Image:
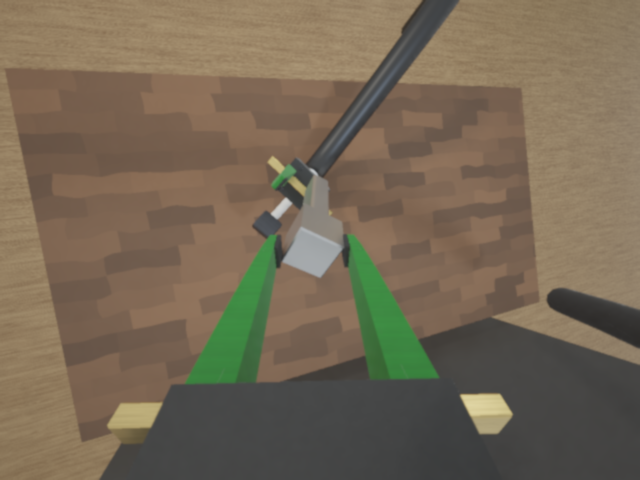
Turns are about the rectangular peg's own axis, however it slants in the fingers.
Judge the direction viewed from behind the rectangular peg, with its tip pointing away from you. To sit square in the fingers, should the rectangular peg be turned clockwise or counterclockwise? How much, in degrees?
counterclockwise, 28.3°
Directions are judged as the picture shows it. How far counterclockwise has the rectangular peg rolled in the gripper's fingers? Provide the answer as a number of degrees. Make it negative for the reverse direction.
-28.3
